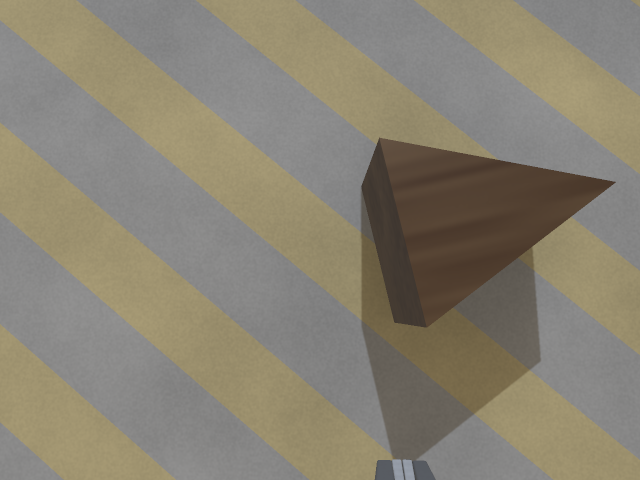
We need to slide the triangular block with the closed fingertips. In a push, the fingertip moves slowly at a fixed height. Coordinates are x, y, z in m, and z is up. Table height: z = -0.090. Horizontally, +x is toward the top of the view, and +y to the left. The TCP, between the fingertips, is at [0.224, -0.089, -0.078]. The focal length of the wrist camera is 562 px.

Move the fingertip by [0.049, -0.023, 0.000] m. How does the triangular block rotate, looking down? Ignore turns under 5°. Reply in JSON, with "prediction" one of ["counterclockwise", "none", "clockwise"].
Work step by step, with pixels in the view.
The push goes from [399, 473] to [498, 248].
In the view, it goes mostly up.
The center of mass is at [447, 230]. Projected to the push's height, it's at [439, 235].
The push's line passes right of the center of mass.
Pushing up, right of the center of mass, turns it counterclockwise.
Answer: {"prediction": "counterclockwise"}

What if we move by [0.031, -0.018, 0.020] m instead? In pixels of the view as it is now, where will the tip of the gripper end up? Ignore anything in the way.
[511, 329]

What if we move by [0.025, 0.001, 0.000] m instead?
[391, 356]

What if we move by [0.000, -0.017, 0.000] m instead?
[477, 472]

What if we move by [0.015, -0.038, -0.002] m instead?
[567, 400]

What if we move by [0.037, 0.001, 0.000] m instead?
[393, 302]
